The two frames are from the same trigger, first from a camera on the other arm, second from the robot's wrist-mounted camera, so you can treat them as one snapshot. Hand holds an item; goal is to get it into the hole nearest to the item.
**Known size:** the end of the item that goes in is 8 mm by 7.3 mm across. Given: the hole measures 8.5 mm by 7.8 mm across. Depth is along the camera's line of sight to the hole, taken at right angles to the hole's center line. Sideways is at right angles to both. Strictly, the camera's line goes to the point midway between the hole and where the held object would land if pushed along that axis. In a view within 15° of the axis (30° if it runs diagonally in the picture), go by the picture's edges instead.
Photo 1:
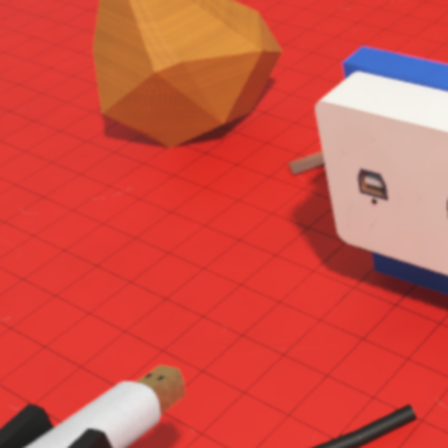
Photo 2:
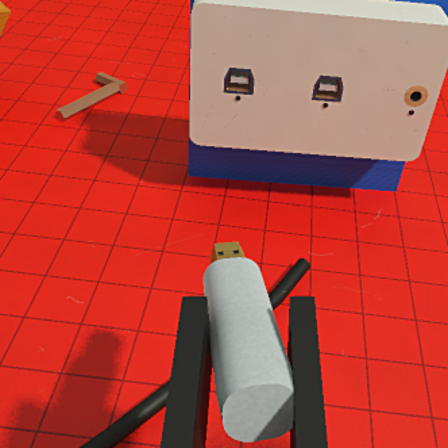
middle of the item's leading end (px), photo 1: (171, 379)
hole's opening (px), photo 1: (372, 183)
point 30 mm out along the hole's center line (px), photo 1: (315, 239)
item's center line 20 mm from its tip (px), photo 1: (115, 420)
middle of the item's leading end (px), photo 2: (226, 256)
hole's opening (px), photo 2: (239, 81)
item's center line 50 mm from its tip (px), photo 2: (256, 395)
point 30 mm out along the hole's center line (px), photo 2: (236, 125)
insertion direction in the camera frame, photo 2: [0.00, -0.63, 0.78]
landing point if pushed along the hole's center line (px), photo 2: (239, 79)
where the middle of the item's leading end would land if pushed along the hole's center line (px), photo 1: (372, 181)
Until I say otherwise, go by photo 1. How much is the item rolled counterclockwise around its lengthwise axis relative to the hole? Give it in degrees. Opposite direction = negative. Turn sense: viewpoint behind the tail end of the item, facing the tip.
5.3
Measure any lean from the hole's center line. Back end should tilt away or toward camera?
away
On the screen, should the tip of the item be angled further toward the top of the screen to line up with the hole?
Yes
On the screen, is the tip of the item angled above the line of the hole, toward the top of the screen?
No
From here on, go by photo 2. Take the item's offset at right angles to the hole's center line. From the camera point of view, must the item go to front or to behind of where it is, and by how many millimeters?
To behind, 0.9 mm
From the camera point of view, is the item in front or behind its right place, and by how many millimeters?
In front, 0.9 mm
